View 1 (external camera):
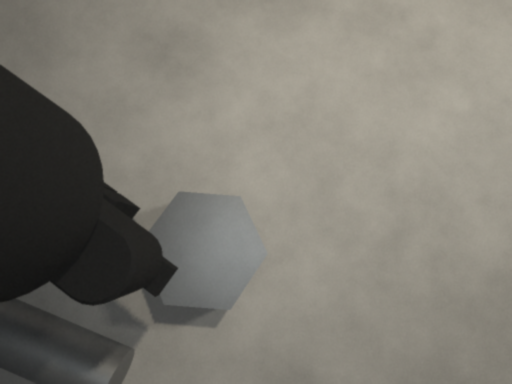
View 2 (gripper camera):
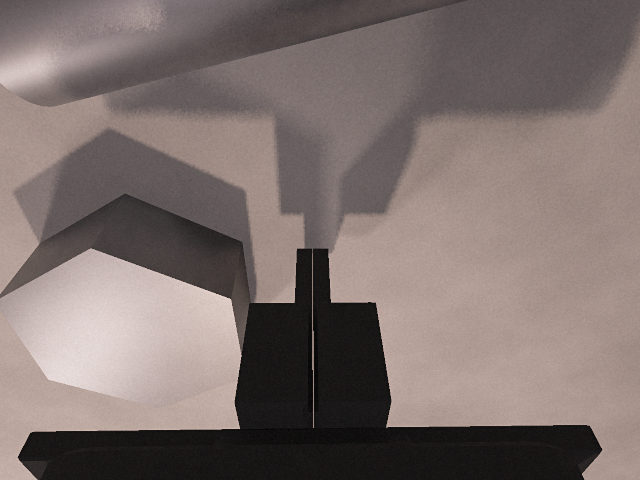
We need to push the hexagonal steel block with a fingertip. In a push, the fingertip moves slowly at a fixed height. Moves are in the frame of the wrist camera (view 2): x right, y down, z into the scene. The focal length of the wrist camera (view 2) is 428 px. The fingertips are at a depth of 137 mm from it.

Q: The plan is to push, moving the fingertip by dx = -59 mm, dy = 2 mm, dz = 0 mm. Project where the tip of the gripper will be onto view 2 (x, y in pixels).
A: [129, 278]

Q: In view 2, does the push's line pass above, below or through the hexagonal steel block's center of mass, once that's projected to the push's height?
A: Above it

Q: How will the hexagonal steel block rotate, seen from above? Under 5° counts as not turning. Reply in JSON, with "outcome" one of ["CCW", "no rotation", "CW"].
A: {"outcome": "CCW"}
